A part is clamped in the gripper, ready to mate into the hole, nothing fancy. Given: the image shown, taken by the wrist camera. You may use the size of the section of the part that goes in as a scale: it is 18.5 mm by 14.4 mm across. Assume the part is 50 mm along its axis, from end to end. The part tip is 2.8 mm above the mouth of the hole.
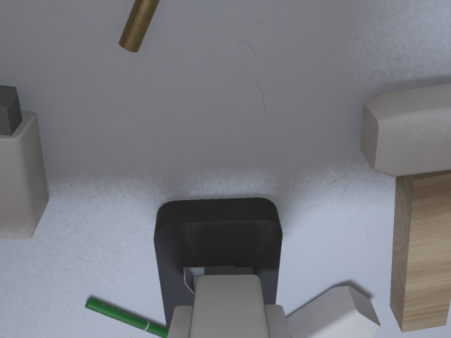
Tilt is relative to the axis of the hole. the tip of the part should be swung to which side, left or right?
left

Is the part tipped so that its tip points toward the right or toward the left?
Its tip points toward the right.

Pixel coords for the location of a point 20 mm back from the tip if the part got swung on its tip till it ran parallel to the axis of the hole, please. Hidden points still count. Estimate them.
(231, 329)

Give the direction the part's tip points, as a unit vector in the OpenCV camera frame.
[0.00, -0.27, 0.96]

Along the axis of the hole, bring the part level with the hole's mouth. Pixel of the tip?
(228, 277)

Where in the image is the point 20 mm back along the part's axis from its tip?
(229, 315)

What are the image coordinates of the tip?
(228, 283)

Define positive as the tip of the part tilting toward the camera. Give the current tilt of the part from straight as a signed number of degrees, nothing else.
-19

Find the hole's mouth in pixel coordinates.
(209, 279)
